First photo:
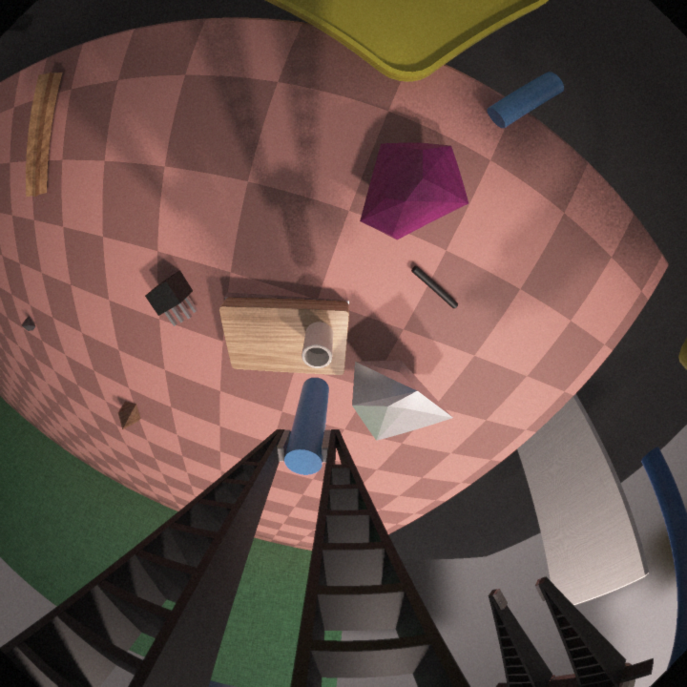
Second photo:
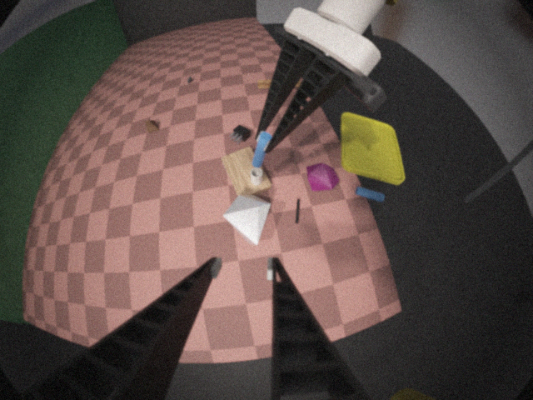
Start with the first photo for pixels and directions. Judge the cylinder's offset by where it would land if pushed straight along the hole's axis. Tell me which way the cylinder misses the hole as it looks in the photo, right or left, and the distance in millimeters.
Right, 1 millimeter
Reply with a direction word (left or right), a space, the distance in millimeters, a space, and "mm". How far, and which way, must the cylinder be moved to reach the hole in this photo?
left 1 mm
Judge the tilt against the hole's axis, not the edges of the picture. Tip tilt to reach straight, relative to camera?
13.6° toward the camera.
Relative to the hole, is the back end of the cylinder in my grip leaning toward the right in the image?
No
